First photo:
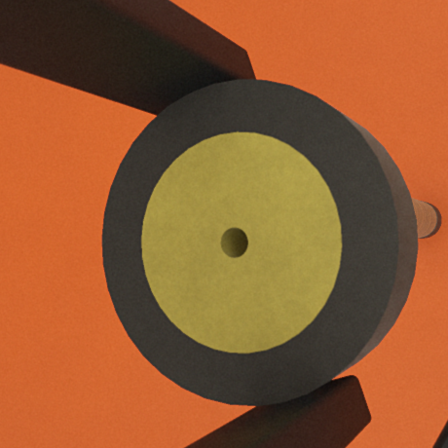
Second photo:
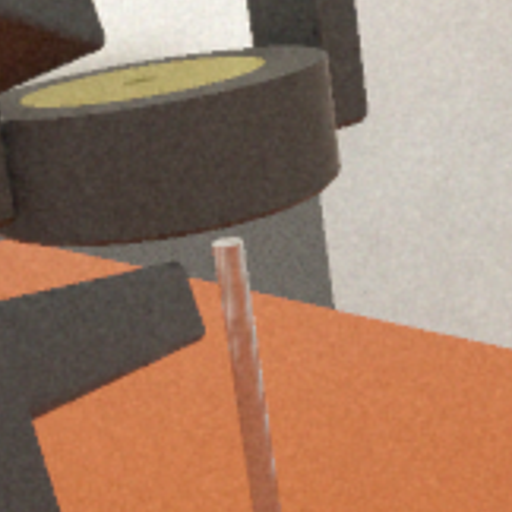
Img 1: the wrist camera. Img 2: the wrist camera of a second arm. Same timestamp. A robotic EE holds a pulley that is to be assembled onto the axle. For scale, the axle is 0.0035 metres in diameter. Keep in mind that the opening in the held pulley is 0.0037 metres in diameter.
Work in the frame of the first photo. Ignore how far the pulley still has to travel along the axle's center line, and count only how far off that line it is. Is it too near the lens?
Yes
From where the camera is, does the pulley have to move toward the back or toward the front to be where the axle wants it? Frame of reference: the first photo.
back
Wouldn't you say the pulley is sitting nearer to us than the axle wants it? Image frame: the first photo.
Yes
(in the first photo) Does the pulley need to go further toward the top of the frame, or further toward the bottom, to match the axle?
Further toward the top
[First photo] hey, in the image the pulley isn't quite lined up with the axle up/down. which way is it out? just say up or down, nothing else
down
